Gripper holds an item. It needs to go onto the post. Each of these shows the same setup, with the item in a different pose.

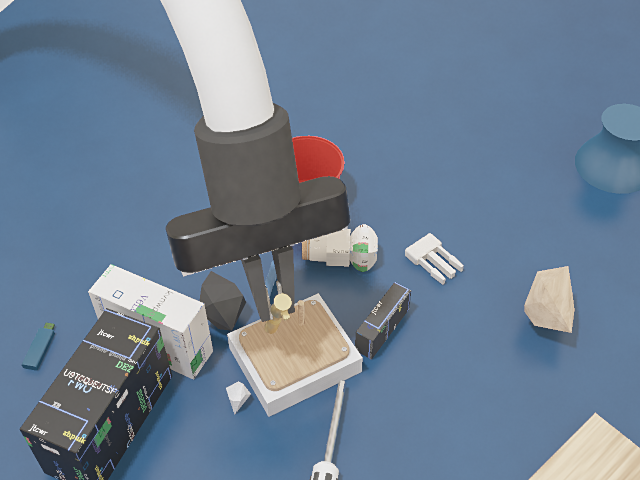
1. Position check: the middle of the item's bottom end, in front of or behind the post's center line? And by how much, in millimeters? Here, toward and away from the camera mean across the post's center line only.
22.5 mm in front
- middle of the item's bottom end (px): (270, 327)
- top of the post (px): (300, 303)
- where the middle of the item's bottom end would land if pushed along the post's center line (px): (270, 329)
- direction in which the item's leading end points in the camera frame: [-0.20, 0.41, 0.89]

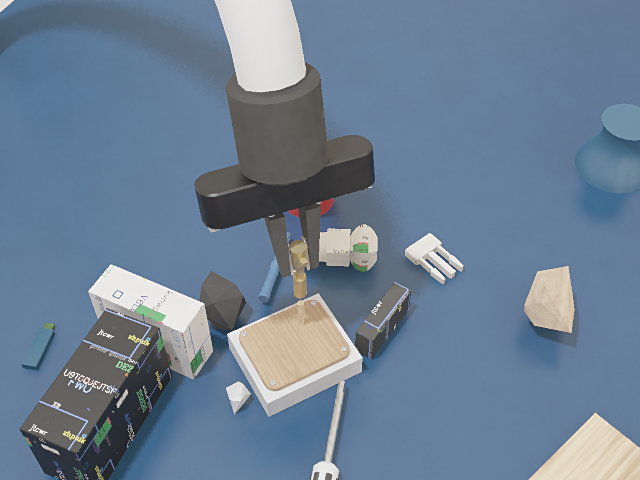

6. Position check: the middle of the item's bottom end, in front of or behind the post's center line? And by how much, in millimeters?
0.0 mm
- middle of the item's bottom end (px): (300, 293)
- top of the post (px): (300, 303)
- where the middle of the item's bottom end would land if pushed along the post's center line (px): (300, 303)
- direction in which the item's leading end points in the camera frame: [0.01, 0.64, 0.77]

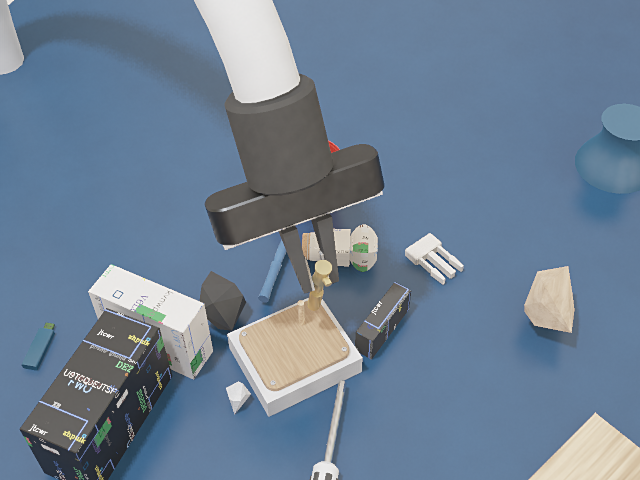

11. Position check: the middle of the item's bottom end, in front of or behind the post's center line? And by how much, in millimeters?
6.1 mm in front
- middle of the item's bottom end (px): (313, 305)
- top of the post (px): (300, 303)
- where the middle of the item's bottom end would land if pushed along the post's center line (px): (313, 308)
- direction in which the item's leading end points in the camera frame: [-0.13, 0.55, 0.83]

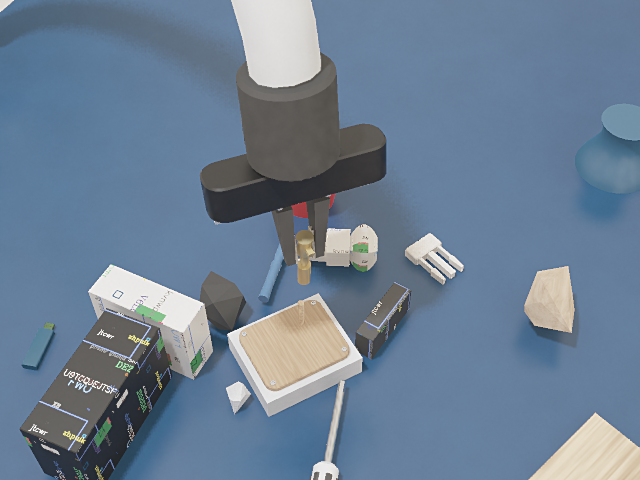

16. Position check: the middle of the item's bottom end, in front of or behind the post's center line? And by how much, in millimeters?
2.1 mm in front
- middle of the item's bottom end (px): (303, 279)
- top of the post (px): (300, 303)
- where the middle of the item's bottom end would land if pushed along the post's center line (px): (304, 305)
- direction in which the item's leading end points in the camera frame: [-0.03, 0.56, 0.83]

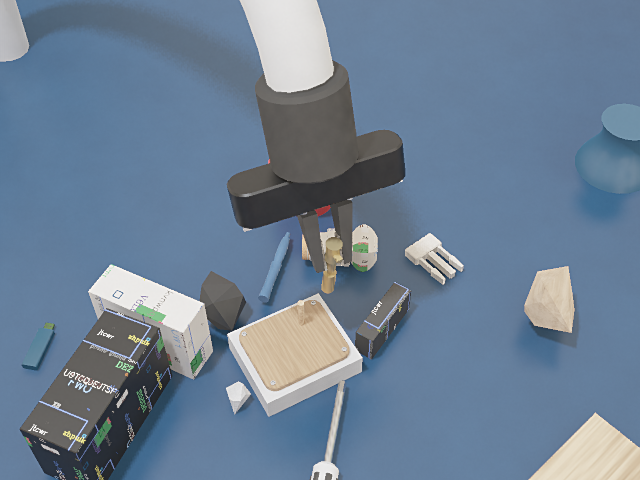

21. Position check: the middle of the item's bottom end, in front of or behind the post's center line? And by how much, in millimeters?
6.0 mm behind
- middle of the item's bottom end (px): (327, 288)
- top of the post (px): (300, 303)
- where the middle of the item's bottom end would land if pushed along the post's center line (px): (327, 296)
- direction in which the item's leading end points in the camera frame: [-0.08, 0.62, 0.78]

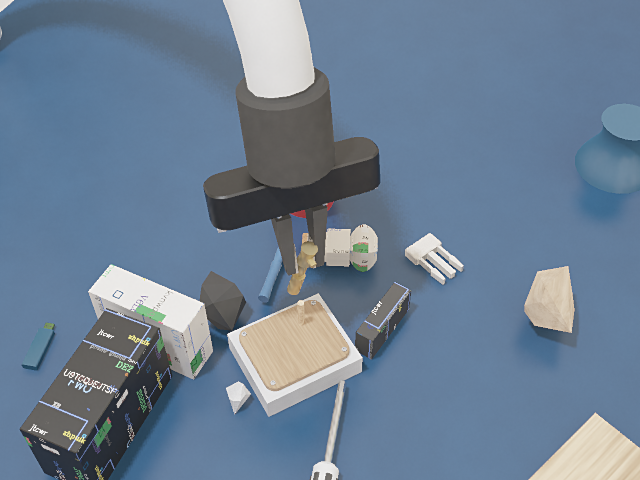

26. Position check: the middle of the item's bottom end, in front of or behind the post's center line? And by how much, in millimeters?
8.9 mm behind
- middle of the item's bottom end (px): (293, 290)
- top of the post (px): (300, 303)
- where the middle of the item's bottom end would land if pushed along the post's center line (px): (293, 294)
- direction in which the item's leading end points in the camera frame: [-0.24, 0.59, 0.77]
